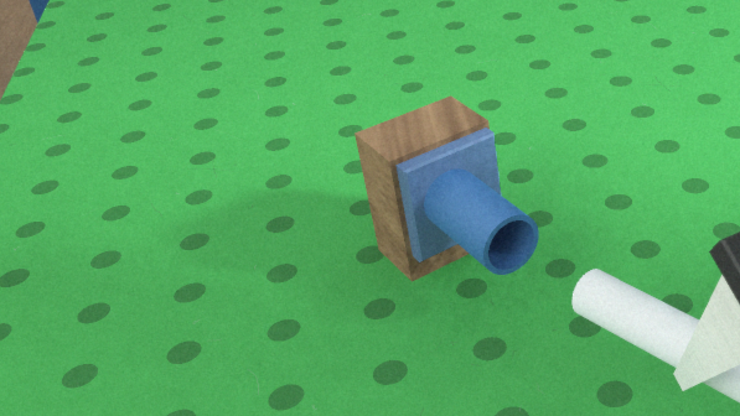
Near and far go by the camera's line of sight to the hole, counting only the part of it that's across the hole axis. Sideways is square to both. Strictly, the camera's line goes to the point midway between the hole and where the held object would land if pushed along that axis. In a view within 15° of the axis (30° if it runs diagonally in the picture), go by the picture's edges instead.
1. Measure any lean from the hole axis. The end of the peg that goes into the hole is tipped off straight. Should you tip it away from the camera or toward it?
away

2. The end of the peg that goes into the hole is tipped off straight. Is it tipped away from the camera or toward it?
toward

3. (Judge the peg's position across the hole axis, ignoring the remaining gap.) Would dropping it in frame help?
Yes

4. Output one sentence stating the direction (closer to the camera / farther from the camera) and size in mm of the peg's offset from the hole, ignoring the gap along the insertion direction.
The peg is 4.6 mm closer to the camera.

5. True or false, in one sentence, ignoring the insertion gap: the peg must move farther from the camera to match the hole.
True, it must move farther from the camera.

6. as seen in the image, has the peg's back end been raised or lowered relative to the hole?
it's been raised.

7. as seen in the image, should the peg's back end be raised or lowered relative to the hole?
it should be lowered.

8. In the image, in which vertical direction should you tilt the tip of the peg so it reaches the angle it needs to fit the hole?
Up
